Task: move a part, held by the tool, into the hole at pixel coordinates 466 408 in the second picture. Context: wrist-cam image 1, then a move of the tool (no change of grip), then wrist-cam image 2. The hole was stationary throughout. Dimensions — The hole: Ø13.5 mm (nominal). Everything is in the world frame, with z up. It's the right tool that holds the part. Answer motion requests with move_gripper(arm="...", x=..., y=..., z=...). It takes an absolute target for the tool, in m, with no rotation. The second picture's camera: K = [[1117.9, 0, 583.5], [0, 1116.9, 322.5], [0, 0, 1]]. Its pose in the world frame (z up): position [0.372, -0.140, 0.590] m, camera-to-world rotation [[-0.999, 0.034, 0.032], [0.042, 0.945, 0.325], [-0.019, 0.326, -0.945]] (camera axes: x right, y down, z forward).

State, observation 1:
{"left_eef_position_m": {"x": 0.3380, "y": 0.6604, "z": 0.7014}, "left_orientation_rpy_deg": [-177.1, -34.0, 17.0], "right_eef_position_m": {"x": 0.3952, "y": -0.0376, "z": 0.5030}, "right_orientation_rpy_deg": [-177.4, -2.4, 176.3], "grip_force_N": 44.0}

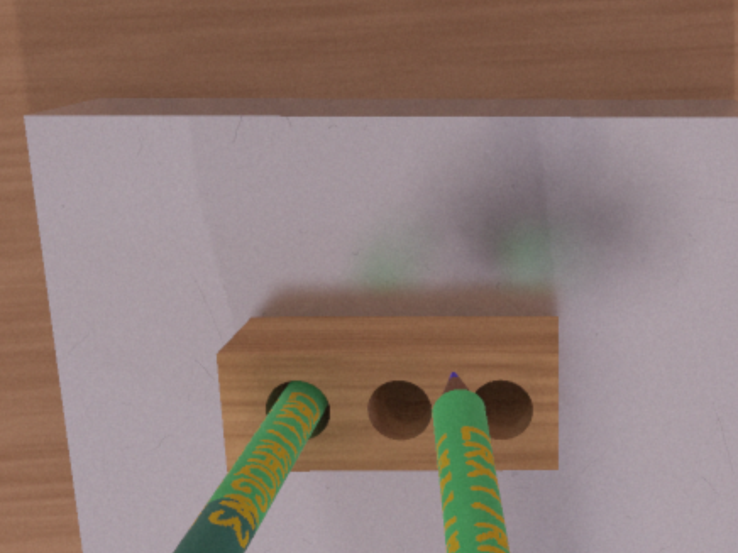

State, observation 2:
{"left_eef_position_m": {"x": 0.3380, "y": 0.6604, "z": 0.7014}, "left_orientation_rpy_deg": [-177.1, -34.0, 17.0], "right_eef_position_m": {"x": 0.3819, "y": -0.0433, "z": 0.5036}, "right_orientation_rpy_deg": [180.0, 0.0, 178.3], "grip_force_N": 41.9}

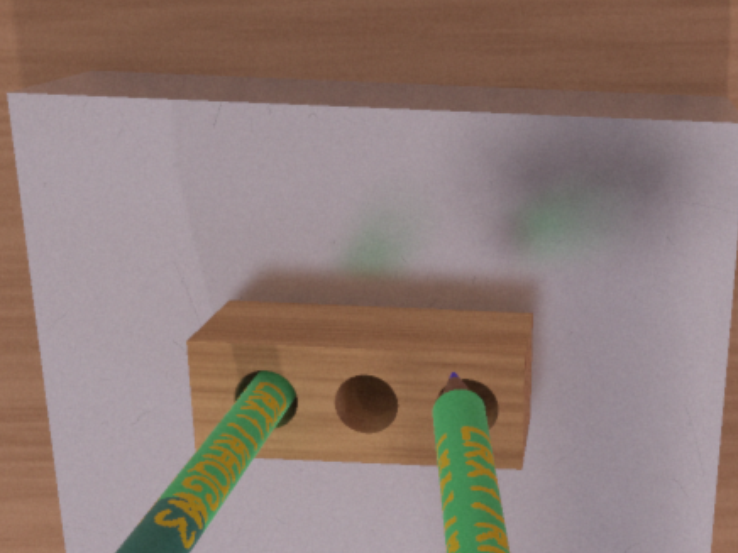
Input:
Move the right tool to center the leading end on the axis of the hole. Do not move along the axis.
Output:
move_gripper(arm="right", x=0.3828, y=-0.0278, z=0.5036)
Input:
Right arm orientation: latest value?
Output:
[180.0, 0.0, 178.3]
